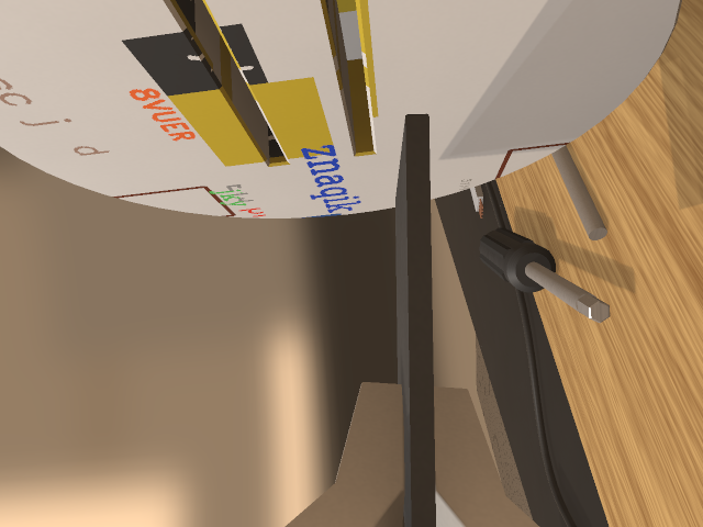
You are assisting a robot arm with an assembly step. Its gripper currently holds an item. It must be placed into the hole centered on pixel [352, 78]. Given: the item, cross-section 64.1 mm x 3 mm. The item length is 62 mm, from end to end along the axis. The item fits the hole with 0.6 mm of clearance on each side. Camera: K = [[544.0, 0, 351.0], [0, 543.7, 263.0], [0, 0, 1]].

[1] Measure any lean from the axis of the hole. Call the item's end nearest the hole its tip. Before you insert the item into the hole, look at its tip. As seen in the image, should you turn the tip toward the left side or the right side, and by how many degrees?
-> The left side, 5 degrees

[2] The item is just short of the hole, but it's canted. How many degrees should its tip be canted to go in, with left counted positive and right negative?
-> +5°

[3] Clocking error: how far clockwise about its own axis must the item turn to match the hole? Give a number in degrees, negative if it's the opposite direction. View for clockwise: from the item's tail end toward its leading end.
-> -1

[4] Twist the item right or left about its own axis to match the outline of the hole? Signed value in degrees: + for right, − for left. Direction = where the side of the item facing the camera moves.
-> -1

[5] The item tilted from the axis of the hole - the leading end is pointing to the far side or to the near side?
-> near side

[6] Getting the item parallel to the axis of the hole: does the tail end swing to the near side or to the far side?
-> near side

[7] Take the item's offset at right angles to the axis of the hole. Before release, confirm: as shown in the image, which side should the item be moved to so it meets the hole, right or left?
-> Left

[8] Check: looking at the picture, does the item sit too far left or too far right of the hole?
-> Too far right

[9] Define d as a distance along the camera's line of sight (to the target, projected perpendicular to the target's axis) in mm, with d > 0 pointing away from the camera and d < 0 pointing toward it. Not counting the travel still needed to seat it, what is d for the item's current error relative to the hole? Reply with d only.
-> 10
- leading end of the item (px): (406, 170)
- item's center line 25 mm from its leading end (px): (408, 305)
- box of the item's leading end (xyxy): [395, 113, 429, 199]
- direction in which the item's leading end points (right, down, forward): [-0.01, -1.00, 0.05]

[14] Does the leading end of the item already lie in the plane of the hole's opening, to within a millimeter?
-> no
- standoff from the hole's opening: 14 mm
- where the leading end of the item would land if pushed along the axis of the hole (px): (398, 102)
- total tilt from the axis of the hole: 11°
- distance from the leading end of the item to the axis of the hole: 13 mm
